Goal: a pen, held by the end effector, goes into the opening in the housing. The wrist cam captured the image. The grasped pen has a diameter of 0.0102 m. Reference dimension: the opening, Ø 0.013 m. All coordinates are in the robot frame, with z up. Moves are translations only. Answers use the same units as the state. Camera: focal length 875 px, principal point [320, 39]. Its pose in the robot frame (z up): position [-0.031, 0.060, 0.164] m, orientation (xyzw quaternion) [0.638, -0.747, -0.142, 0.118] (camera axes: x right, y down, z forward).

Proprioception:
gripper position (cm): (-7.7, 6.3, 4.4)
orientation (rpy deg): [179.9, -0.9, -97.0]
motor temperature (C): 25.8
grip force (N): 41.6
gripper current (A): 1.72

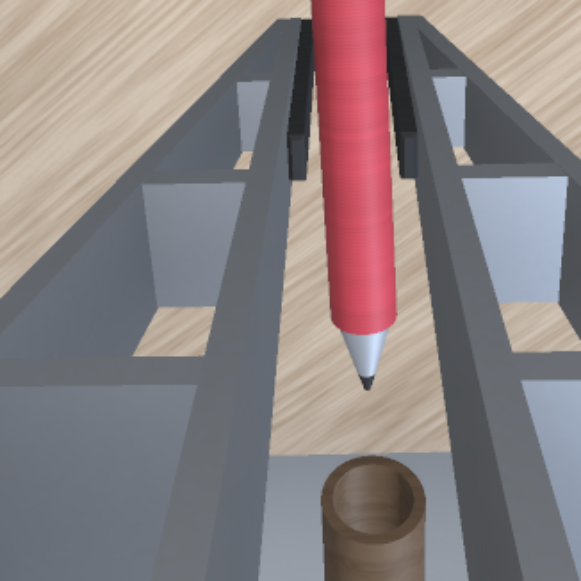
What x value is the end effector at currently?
-7.7

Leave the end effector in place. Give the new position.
(-7.7, 6.3, 4.4)
